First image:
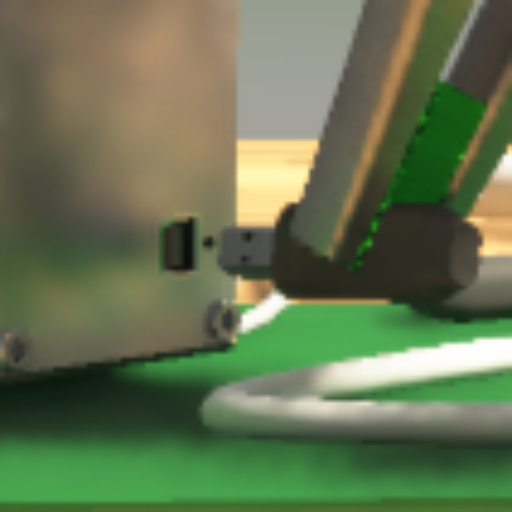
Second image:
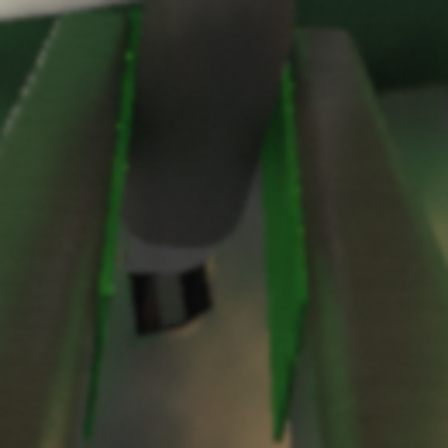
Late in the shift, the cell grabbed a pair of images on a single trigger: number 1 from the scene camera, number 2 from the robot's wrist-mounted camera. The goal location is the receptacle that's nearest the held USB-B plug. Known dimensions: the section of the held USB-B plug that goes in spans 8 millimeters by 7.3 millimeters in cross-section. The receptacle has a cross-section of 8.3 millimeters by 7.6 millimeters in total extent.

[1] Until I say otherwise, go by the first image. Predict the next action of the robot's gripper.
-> Tilt the held USB-B plug's tail end 4° toward the bottom of the picture, pivoting on its leading end. Turn it 14° anticlockwise, as seen from its tail end. Shift the held USB-B plug 1.0 mm toward the viewer. Then slide it straight in.
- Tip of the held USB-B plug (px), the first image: (234, 250)
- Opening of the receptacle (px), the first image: (179, 246)
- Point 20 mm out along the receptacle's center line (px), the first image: (275, 255)
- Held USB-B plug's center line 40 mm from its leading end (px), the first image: (441, 253)
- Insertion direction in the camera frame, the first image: [-0.63, -0.13, 0.76]
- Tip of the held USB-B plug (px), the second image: (170, 229)
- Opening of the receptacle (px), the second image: (169, 285)
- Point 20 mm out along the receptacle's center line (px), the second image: (192, 170)
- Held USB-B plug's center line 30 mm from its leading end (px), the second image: (208, 47)
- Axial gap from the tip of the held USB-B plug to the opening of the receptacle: 10.6 mm
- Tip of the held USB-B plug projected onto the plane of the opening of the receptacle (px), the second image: (159, 287)
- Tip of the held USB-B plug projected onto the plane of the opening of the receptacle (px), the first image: (183, 245)
